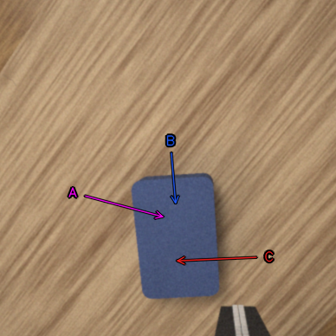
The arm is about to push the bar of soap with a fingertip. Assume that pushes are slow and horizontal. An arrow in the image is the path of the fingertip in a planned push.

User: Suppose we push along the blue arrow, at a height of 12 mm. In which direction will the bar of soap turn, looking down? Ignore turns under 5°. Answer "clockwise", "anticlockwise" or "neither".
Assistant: neither
